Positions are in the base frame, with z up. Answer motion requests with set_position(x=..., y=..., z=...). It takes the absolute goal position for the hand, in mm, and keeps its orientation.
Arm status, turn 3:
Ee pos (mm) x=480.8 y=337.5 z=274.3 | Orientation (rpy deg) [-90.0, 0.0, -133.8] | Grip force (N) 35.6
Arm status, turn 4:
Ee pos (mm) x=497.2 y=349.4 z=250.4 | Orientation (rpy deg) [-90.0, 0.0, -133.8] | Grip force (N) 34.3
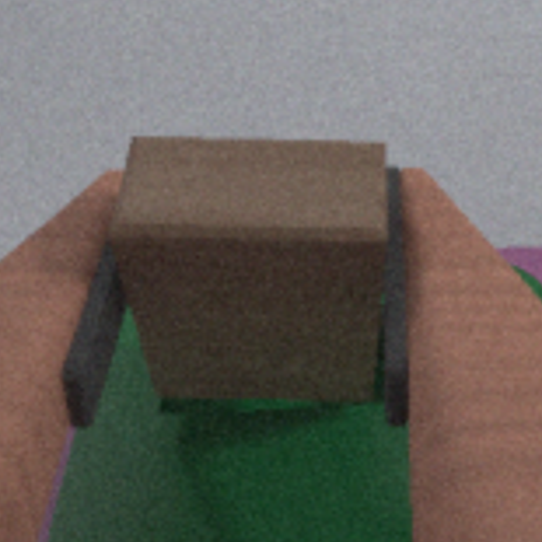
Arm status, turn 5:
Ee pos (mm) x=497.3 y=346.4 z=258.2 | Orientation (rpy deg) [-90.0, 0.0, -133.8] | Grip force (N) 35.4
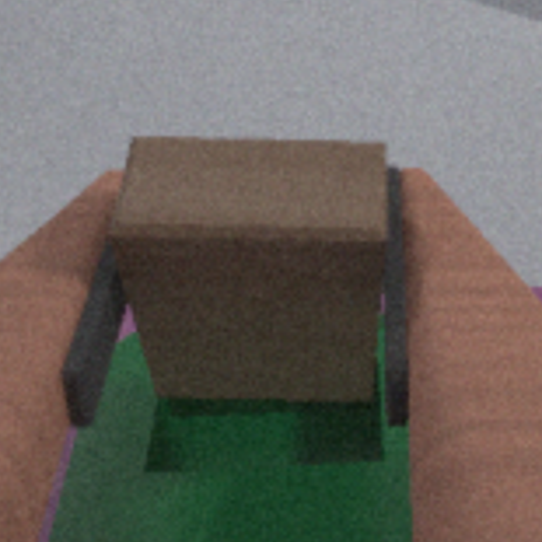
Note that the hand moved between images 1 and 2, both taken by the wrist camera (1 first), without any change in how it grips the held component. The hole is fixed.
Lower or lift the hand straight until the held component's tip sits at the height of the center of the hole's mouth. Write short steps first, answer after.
Now at x=497.3 y=346.4 z=258.2
Move by x=0.0 y=0.0 z=-11.7
x: 497.3 + 0.0 = 497.3
y: 346.4 + 0.0 = 346.4
z: 258.2 - 11.7 = 246.5
So: set_position(x=497.3, y=346.4, z=246.5)

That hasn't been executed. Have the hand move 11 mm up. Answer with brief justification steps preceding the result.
Now at x=497.3 y=346.4 z=258.2
Move by x=0.0 y=0.0 z=11.0
x: 497.3 + 0.0 = 497.3
y: 346.4 + 0.0 = 346.4
z: 258.2 + 11.0 = 269.2
So: set_position(x=497.3, y=346.4, z=269.2)

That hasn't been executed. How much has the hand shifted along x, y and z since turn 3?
x=16.5 y=8.9 z=-16.1
